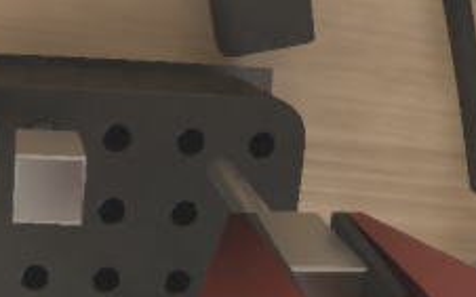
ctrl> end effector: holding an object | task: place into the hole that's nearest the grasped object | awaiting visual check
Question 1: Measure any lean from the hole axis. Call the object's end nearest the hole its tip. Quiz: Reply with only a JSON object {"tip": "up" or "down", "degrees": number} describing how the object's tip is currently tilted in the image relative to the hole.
{"tip": "up", "degrees": 3}
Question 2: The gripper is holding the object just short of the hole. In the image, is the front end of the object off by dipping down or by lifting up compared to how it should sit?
up
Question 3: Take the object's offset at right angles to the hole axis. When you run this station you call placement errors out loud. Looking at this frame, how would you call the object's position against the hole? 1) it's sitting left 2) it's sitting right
2
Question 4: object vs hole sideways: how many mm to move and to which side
3.2 mm, left
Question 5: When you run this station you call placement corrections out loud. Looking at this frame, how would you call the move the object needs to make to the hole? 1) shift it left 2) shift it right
1
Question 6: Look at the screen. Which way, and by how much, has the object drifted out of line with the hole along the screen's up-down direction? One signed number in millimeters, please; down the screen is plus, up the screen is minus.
+2.8 mm
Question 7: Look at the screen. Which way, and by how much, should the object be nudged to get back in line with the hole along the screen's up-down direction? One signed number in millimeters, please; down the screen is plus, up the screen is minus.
-2.8 mm
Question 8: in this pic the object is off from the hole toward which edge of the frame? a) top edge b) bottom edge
b
